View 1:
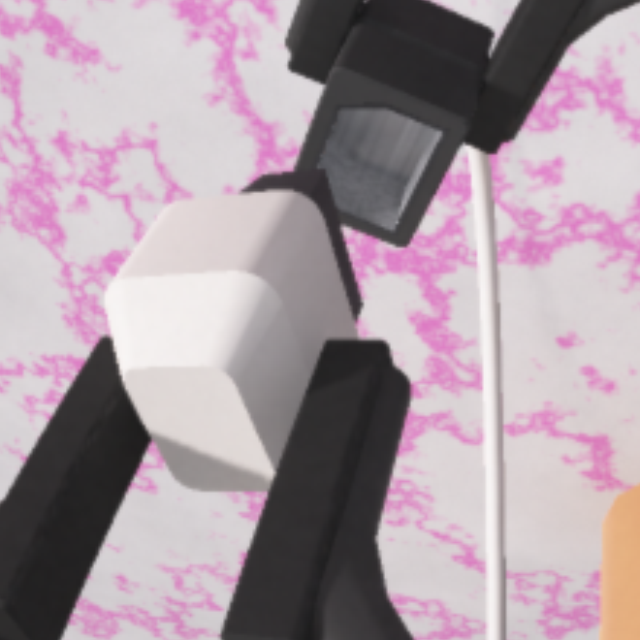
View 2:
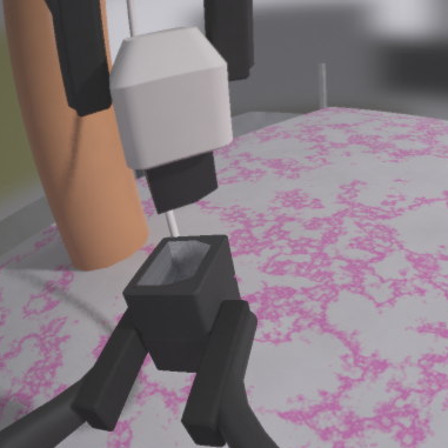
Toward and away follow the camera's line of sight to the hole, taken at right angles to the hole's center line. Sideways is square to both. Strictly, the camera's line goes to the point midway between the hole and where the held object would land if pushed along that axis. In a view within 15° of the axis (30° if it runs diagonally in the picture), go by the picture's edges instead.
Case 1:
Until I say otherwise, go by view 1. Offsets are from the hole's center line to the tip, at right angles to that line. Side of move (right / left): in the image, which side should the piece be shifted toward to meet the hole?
Right
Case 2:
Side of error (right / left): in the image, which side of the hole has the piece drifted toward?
Left
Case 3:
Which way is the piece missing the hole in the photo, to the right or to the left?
It's missing it to the left.
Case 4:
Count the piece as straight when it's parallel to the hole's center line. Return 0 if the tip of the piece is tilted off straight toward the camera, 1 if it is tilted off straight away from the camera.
1
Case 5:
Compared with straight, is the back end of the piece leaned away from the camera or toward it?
Toward the camera
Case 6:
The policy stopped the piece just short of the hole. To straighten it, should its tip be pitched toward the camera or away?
Its tip should be pitched toward the camera.
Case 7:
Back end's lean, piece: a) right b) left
b
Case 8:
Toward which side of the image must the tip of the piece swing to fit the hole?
Left
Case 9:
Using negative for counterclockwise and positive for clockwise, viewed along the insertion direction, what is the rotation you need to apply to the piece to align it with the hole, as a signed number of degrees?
+33°
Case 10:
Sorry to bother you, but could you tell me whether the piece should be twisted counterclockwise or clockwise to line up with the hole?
Clockwise
